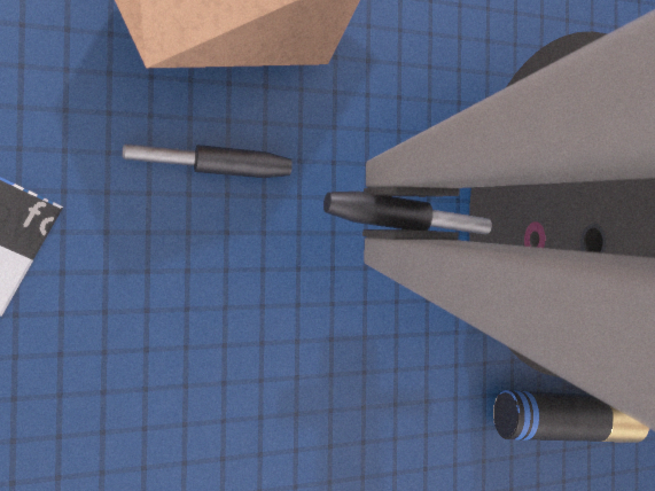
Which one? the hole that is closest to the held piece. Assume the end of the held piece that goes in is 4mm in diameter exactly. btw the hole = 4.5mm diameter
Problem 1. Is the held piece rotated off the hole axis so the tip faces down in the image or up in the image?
Down
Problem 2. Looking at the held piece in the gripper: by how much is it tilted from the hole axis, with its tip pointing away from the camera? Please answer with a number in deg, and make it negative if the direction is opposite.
+3
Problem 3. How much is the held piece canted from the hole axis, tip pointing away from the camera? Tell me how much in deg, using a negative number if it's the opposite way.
+3
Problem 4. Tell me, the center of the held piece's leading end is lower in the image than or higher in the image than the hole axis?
Higher
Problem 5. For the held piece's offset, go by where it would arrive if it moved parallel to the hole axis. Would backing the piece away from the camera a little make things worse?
No
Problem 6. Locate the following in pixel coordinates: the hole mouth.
[534, 239]
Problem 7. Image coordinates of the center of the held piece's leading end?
[488, 226]
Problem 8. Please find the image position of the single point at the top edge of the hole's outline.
[535, 230]
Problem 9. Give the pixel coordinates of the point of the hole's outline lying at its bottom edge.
[534, 248]
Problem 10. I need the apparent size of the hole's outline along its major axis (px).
17
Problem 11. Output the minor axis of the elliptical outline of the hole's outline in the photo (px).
10
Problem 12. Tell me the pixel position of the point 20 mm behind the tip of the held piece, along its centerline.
[417, 216]
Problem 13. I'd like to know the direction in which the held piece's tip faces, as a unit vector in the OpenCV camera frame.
[0.90, 0.14, 0.42]
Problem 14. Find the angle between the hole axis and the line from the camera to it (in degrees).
55
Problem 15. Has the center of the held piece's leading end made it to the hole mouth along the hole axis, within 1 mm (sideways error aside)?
No
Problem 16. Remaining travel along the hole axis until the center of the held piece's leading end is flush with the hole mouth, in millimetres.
16.4 mm
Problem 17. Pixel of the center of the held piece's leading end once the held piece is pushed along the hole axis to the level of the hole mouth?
[544, 230]
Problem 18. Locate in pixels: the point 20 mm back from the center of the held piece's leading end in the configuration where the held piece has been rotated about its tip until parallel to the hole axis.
[415, 221]
